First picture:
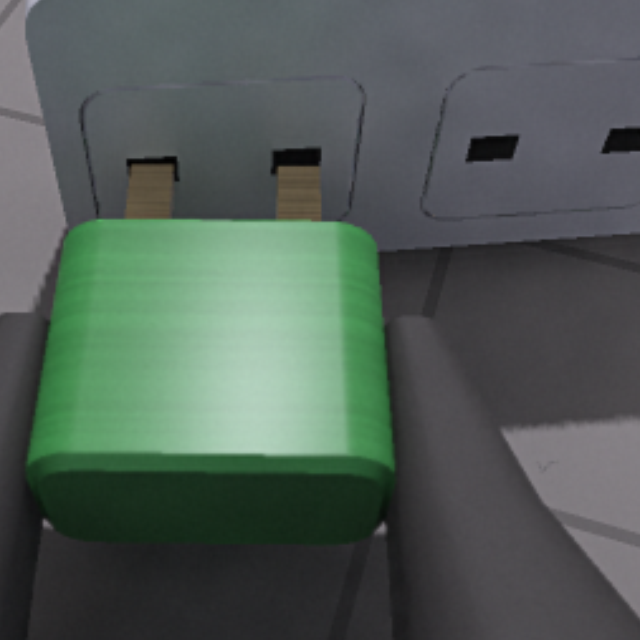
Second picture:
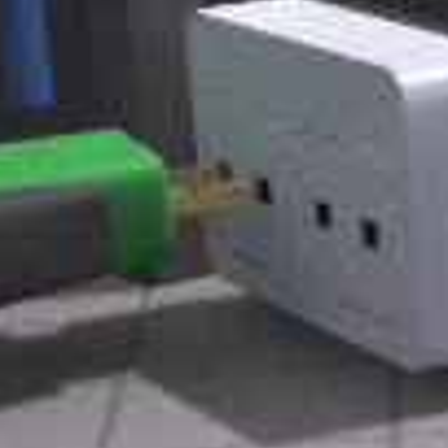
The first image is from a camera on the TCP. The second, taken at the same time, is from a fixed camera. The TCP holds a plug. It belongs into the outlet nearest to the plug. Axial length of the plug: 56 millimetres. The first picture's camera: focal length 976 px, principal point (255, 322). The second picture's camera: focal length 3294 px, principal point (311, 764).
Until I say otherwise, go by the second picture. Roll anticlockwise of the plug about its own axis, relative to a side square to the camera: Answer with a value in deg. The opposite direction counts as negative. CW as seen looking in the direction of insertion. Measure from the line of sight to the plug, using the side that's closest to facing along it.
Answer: -11
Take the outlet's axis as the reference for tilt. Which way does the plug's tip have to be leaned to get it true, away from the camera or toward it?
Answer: Away
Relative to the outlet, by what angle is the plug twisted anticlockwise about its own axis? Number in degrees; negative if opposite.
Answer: 0
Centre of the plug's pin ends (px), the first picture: (225, 172)
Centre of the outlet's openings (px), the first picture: (224, 165)
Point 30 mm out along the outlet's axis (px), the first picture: (242, 323)
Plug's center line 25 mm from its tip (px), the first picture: (220, 303)
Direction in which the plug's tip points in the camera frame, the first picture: [0.01, -0.81, 0.58]
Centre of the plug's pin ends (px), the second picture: (235, 183)
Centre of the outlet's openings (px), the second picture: (243, 182)
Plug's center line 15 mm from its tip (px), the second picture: (164, 192)
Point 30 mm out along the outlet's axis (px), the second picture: (104, 205)
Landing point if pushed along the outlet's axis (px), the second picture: (243, 181)
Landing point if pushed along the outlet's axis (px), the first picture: (224, 164)
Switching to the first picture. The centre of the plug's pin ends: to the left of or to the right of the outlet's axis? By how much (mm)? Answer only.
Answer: 0.0 mm
